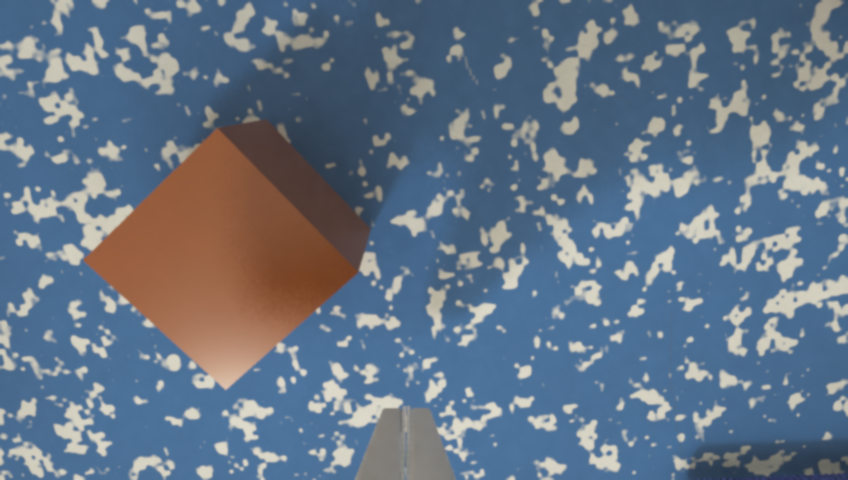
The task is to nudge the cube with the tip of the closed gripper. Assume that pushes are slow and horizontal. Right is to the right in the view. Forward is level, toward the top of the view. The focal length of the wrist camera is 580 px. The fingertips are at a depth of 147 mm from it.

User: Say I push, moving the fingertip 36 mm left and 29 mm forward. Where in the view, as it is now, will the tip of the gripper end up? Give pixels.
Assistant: [255, 314]

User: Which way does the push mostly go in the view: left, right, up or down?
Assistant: left

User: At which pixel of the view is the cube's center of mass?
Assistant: [247, 242]

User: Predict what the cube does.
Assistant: It slides, and turns clockwise by about 20° (seen from above).
